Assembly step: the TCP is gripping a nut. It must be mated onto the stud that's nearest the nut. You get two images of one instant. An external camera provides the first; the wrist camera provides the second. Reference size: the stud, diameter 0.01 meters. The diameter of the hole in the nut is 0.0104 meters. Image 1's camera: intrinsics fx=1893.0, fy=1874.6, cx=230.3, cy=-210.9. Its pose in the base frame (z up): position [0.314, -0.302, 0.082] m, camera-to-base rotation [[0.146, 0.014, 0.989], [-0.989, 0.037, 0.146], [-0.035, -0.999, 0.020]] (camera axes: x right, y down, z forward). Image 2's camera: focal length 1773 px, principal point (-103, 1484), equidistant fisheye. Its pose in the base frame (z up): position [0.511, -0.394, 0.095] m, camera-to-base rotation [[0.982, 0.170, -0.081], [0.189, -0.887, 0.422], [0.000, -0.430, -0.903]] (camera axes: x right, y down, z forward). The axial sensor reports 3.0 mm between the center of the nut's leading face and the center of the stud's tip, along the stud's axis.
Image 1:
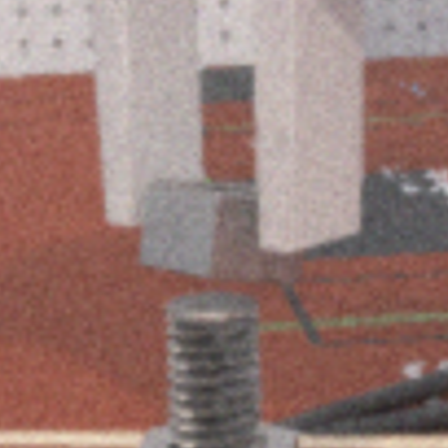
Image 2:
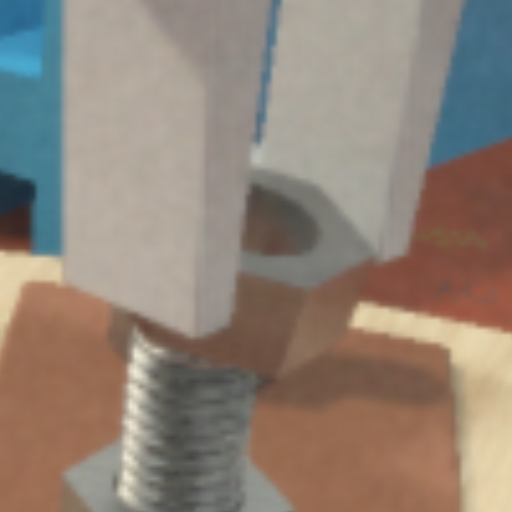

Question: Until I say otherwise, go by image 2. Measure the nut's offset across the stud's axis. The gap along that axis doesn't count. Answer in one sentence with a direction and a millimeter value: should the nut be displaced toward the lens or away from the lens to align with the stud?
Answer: It should be displaced 1.0 mm away from the lens.
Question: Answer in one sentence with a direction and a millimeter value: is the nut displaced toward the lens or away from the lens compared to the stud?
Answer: It is displaced 1.0 mm toward the lens.
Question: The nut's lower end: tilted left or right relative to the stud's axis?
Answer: Left
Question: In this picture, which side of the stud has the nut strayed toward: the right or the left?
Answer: It has strayed toward the right.
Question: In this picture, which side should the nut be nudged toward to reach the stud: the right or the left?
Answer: It should be nudged toward the left.
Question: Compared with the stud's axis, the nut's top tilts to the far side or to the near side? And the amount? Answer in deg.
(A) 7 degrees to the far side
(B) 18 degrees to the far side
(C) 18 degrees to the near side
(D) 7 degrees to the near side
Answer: D
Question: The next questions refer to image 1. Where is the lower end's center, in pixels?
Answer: (221, 271)
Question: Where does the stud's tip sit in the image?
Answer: (211, 302)
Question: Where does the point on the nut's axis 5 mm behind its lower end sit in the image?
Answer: (227, 222)
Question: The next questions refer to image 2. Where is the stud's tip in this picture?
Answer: (198, 332)
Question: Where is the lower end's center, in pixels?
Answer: (220, 306)
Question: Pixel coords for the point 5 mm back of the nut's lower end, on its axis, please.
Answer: (237, 254)
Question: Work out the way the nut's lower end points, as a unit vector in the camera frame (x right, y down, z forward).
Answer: [-0.11, 0.29, 0.95]
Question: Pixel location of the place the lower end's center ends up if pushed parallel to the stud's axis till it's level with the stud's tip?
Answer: (216, 340)
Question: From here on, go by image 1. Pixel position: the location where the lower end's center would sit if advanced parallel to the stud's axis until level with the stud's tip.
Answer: (222, 299)
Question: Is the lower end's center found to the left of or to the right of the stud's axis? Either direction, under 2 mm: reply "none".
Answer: none
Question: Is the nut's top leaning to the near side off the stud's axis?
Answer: No
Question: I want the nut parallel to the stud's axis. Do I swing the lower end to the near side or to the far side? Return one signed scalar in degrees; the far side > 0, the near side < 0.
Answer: 7
